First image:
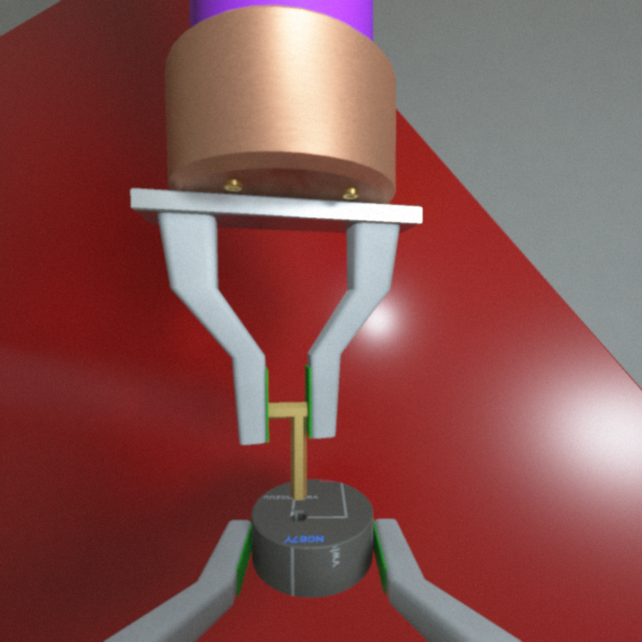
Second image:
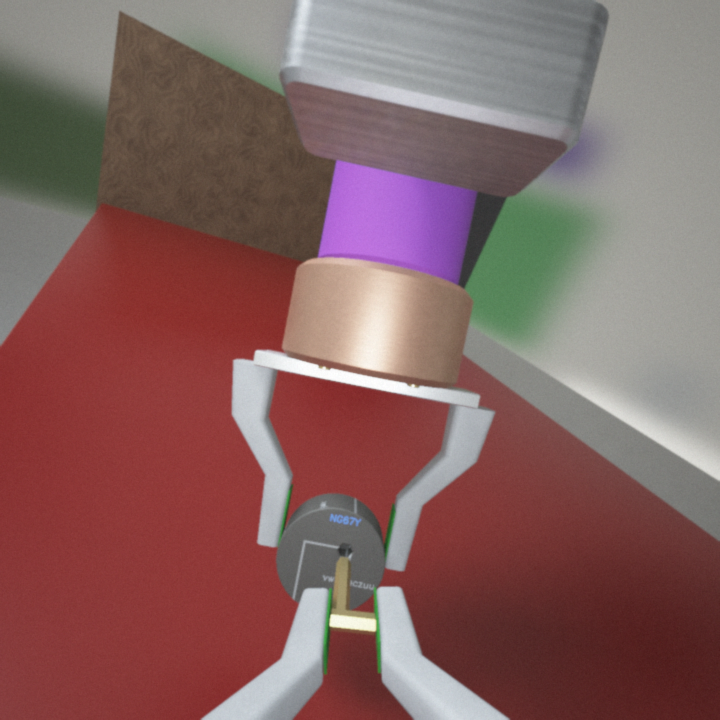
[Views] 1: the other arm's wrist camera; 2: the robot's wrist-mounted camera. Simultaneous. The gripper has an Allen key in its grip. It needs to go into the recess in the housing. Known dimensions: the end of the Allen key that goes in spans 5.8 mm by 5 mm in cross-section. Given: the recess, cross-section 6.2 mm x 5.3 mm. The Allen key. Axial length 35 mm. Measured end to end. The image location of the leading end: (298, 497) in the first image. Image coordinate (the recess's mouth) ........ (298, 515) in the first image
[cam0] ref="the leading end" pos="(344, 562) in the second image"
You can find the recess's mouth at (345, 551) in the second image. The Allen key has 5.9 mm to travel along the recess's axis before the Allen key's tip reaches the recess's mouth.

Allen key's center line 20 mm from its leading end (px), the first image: (298, 442)
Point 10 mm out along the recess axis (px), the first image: (298, 488)
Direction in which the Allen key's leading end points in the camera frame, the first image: [0.00, 1.00, 0.02]
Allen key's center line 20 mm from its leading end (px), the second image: (341, 595)
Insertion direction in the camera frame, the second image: [-0.01, -0.05, 1.00]
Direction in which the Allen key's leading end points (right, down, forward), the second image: [0.00, -0.06, 1.00]
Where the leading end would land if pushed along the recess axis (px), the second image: (344, 555)
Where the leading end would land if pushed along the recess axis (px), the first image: (298, 513)
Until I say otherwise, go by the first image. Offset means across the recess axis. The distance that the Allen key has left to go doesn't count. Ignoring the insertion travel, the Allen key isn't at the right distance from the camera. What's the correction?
Bring it closer to the camera.
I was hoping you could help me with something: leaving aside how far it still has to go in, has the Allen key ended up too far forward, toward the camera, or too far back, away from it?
back
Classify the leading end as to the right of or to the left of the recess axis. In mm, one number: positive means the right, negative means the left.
0.1
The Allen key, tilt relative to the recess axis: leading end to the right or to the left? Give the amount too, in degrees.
0°
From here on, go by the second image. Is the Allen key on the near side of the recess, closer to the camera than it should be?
No
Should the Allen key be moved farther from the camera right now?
No
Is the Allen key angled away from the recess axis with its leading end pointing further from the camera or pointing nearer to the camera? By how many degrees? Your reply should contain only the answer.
1° nearer
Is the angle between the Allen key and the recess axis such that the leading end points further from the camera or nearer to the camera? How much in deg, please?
1° nearer
